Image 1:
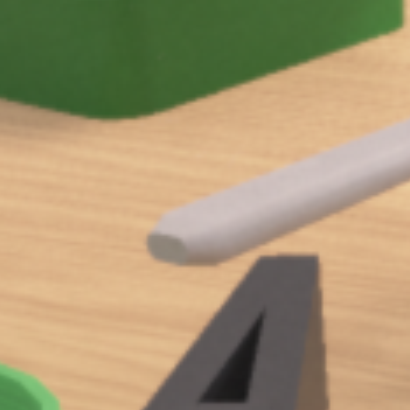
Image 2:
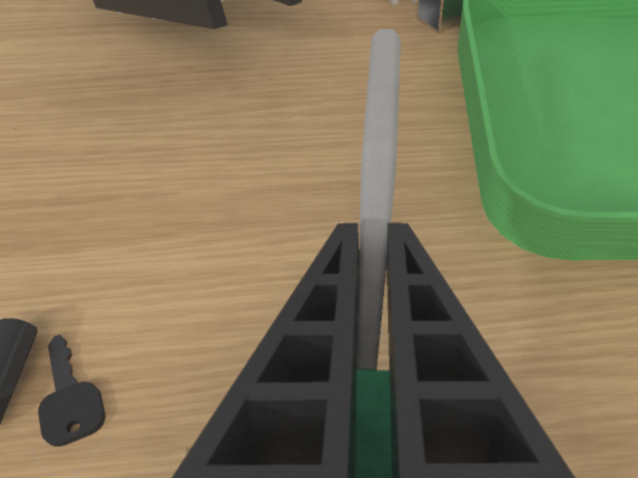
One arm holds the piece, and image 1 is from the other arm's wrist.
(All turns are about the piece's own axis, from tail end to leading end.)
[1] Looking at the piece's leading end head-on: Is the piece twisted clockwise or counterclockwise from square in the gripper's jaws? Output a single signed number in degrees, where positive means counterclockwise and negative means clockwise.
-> 0
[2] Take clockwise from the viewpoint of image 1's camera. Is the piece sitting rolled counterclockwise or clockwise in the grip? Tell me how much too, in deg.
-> 0°
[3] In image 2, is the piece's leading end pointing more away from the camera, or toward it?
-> away
